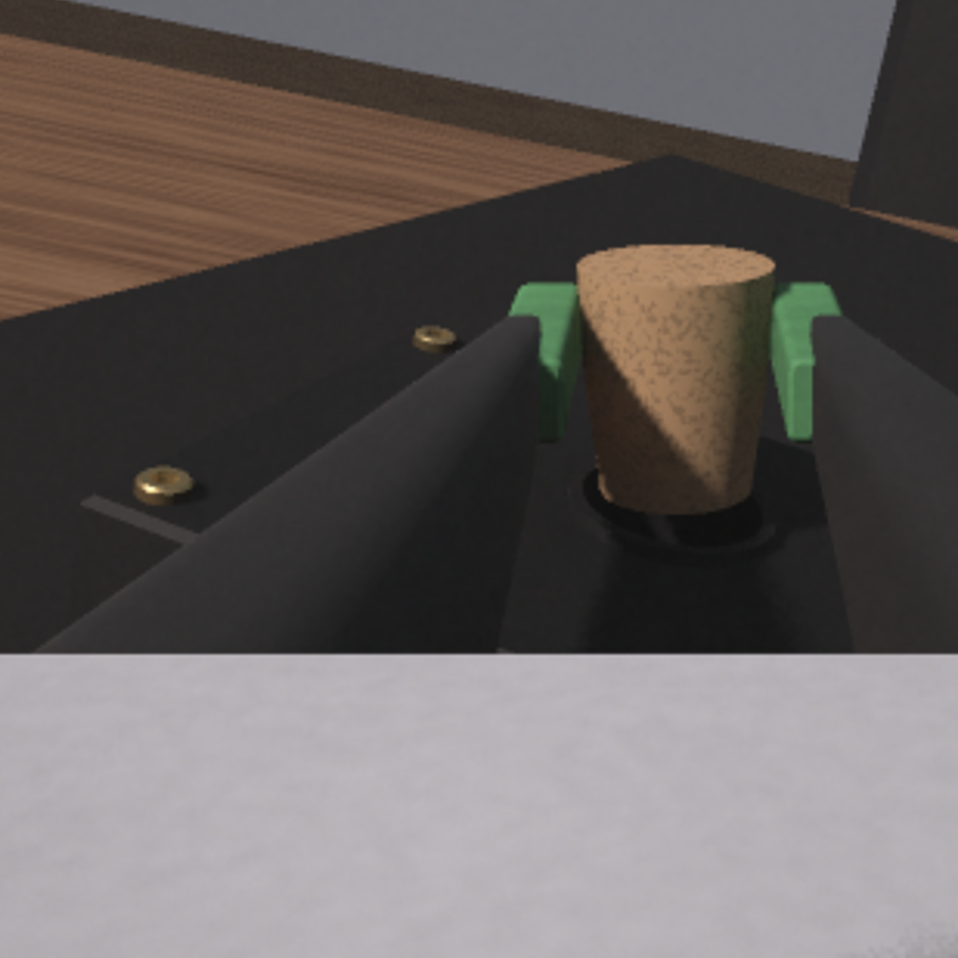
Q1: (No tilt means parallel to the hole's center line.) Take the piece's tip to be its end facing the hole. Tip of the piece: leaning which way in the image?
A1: Right
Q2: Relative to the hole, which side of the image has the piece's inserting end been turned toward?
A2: Right
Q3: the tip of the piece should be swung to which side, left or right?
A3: left
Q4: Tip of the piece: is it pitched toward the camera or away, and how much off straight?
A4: Toward, 4°
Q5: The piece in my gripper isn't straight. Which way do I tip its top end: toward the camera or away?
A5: Toward the camera.
